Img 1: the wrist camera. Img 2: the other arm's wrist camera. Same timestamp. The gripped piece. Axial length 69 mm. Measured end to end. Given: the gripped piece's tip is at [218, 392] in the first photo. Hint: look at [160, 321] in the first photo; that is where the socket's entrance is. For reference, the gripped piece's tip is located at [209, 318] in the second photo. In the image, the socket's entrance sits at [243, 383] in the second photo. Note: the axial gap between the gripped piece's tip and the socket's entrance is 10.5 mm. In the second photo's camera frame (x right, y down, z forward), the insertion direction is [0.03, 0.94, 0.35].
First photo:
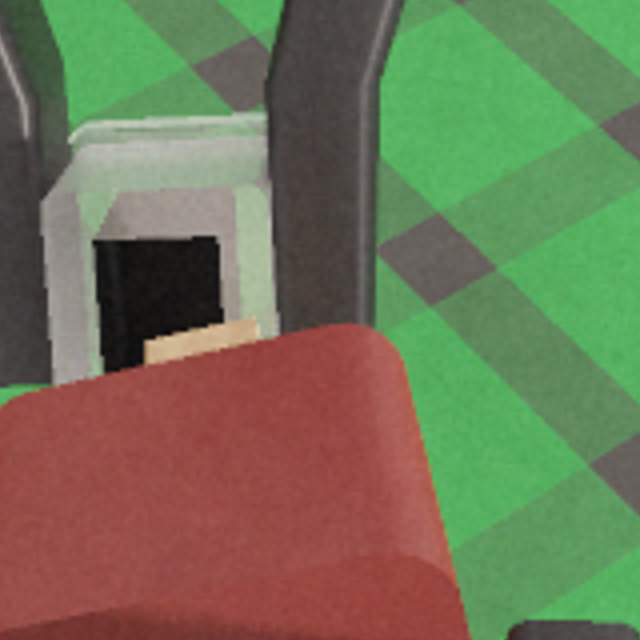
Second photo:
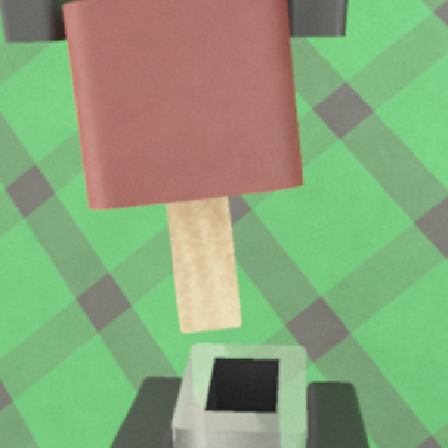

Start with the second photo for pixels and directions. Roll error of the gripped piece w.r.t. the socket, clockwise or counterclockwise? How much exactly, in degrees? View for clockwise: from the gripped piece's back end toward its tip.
counterclockwise, 10°
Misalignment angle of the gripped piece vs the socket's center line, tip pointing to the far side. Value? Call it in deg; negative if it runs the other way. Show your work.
If it were straight, the gripped piece would be seen about 61° from end-on
It's seen about 74° from end-on
Its back end leans 74 - 61 = 13° to the far side, so its tip points to the near side
Final answer: -13
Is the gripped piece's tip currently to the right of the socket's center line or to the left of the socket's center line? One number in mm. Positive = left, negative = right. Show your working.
Tip at [209, 318], socket at [243, 383]
Gap along the axis ≈ 10.5 mm
Pushed straight in, it lands at [211, 369]
Its miss has a component of 31.5 px left
Scale that way ≈ 5.66 px/mm
Offset = 31.5 / 5.66 = 5.6 mm
Final answer: +5.6
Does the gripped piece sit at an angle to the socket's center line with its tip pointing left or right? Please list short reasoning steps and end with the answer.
Tip at [209, 318]
50 mm back along its center line: [177, 28]
If it were straight, that would be at [196, 28]
The difference has a component of 22.1 px left
At about 6.27 px/mm, that's 22.1 / 6.27 = 3.5 mm
Its back end leans asin(3.5 / 50) = 4° that way, so its tip points right
Final answer: right
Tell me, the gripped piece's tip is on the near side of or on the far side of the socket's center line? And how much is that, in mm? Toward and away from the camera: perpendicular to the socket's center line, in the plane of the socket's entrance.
far side, 4.6 mm
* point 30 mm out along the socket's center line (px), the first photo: [124, 421]
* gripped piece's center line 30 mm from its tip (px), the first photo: [233, 589]
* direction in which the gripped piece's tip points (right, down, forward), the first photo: [0.04, -0.39, 0.92]
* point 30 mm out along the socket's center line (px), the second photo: [239, 224]
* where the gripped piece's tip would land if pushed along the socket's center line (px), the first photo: [226, 359]
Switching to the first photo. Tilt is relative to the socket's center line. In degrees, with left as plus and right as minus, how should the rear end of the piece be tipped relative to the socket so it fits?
+9°
